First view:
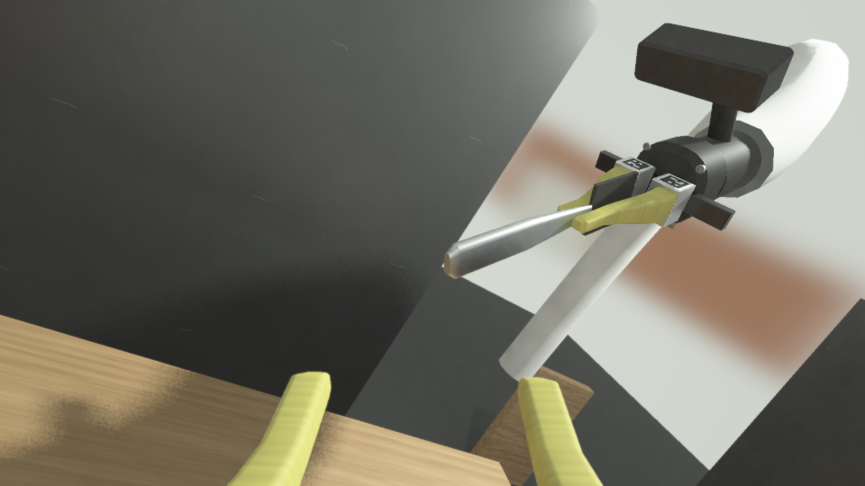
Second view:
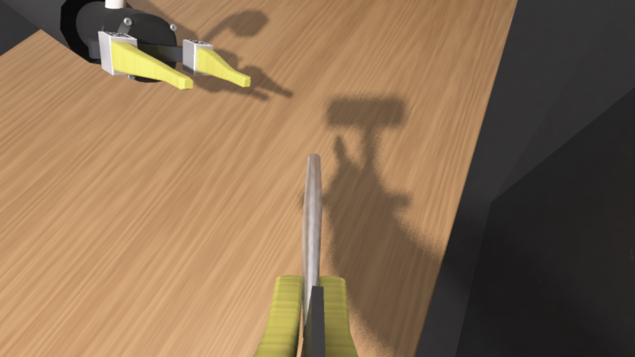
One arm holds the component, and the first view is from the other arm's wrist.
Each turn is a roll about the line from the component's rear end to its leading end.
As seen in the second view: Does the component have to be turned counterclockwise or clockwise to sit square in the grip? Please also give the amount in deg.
7° counterclockwise
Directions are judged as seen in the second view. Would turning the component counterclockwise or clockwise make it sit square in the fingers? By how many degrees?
7° counterclockwise
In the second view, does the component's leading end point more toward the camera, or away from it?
Away
